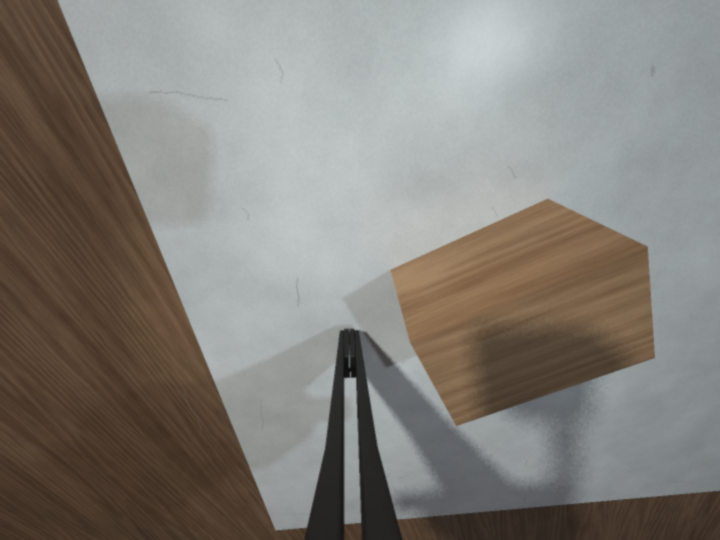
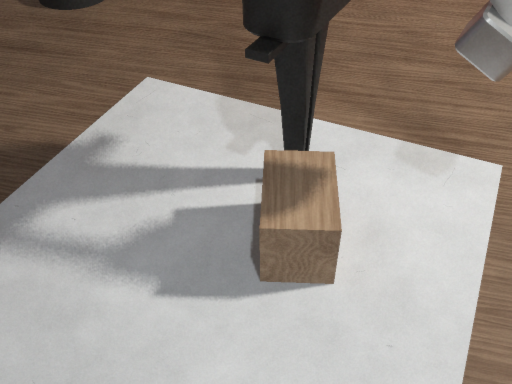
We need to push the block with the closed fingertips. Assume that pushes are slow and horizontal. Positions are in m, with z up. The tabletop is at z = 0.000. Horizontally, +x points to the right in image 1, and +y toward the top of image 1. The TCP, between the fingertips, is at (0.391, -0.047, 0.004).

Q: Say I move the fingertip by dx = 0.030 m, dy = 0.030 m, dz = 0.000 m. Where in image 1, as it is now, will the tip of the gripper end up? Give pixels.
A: (412, 286)

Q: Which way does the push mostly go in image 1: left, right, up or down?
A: right

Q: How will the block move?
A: It slides, and turns clockwise by about 15° (seen from above).

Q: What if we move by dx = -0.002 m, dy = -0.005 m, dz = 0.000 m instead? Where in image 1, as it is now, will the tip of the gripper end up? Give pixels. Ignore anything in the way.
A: (346, 346)

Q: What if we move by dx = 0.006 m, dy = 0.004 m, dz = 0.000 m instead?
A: (361, 332)
